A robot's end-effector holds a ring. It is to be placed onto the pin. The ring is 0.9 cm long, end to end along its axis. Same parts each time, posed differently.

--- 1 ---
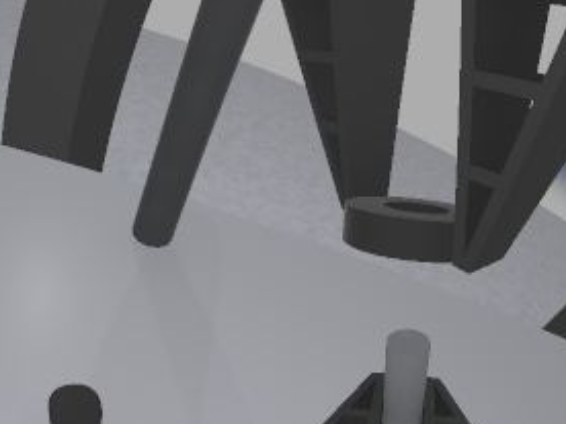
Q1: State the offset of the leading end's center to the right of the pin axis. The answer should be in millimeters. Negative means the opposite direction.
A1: -0.9
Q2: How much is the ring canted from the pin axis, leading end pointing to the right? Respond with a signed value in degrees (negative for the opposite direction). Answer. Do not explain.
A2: -1.7
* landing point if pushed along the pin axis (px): x=405, y=337

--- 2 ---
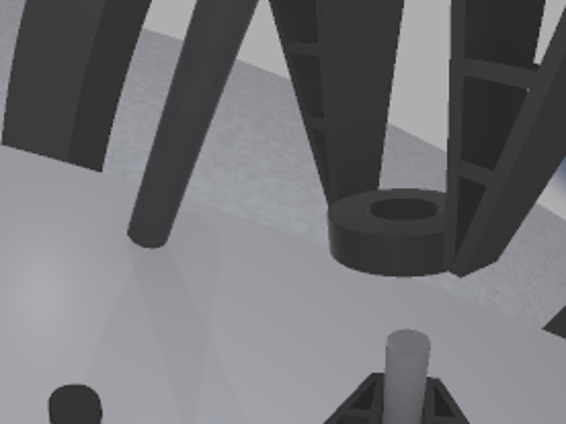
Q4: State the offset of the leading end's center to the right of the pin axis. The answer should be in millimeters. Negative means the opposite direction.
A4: -2.9
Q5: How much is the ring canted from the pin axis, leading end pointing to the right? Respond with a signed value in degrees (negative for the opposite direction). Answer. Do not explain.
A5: 3.8
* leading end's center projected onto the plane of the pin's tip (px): x=396, y=349

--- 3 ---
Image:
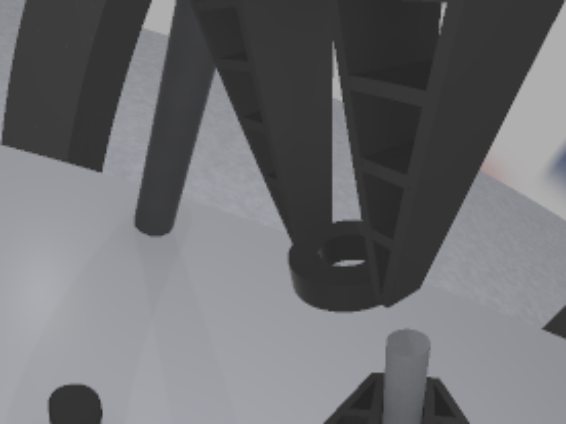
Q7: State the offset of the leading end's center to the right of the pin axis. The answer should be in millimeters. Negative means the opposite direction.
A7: -16.2
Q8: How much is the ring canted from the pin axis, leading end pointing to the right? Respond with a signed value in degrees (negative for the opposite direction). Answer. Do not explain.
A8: 4.1
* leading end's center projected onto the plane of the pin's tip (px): x=350, y=302
